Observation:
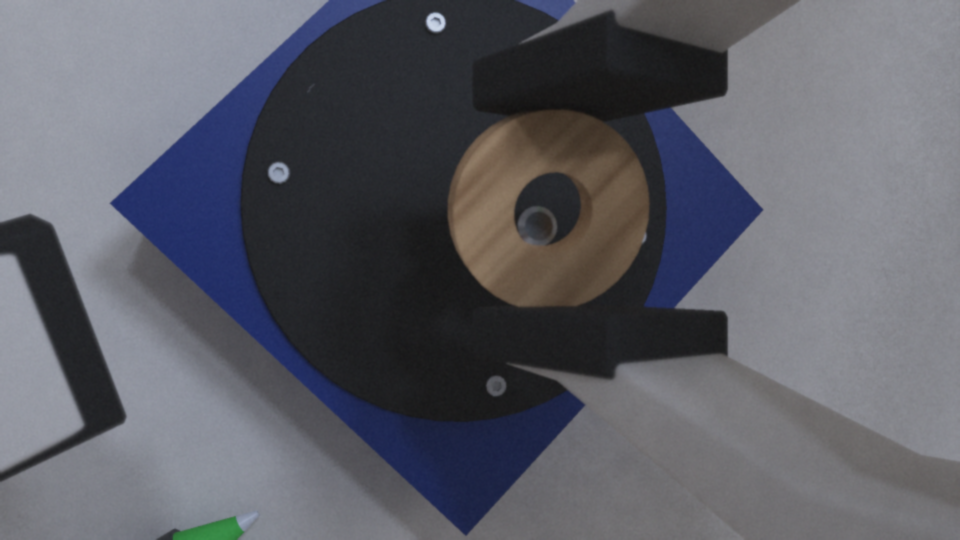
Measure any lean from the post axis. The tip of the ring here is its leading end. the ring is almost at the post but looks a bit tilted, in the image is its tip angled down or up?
its tip is angled up.

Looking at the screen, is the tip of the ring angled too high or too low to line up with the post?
Too high

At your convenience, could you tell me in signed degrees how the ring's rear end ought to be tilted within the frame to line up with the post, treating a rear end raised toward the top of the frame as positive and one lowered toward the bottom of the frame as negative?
+12.8°

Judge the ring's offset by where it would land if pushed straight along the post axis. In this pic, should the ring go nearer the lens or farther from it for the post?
Farther

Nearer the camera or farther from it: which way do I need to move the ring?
Farther from it.

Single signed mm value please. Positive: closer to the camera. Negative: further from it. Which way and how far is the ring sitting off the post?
1.3

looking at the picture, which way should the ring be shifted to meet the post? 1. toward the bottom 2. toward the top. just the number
1

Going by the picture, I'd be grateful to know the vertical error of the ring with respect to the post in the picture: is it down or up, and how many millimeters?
Up, 2.9 mm
